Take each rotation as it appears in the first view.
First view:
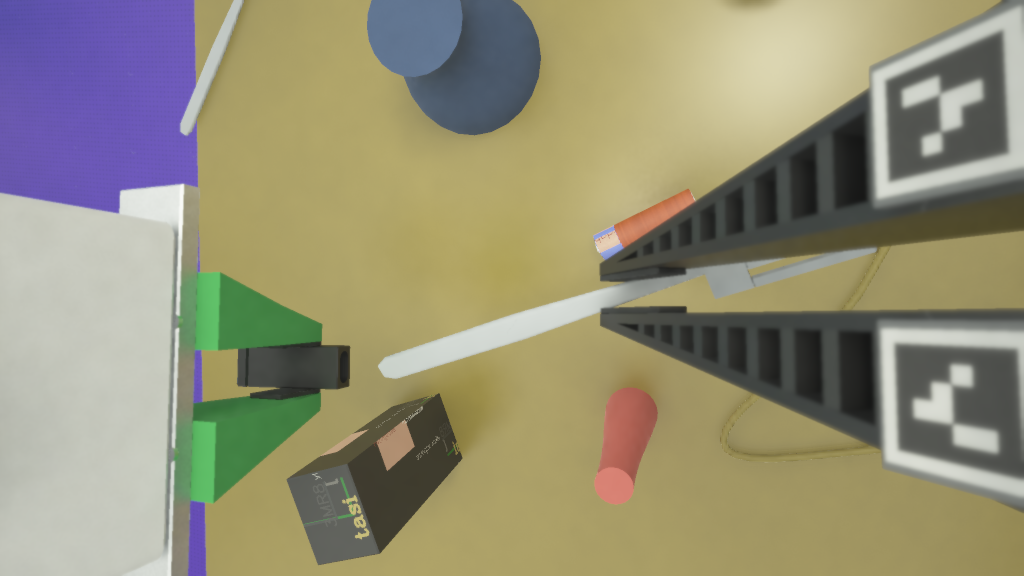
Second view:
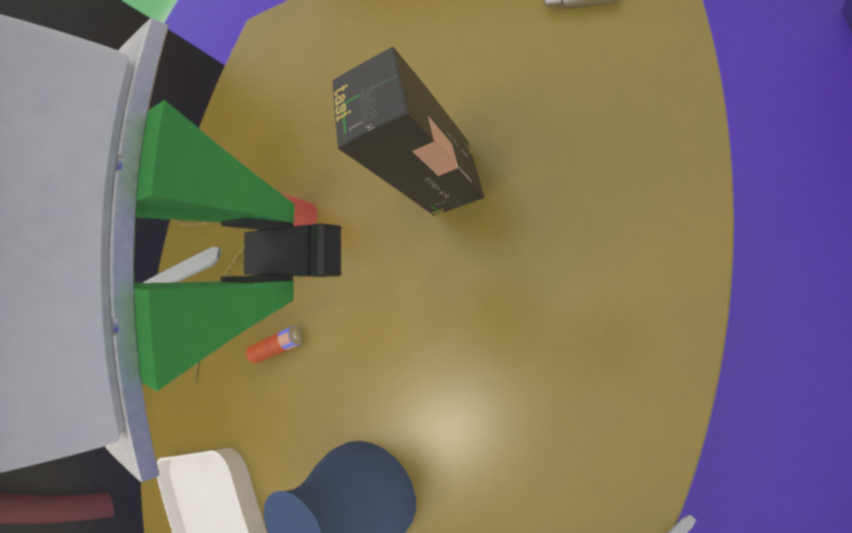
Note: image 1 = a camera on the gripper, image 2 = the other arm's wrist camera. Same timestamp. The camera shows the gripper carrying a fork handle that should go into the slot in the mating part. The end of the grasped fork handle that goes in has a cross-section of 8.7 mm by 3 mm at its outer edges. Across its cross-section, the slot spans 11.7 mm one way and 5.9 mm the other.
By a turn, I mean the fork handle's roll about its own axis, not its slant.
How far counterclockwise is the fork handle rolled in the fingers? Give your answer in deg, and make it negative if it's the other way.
29.4
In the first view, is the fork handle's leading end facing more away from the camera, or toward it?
Away
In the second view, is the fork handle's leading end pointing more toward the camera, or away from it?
Toward
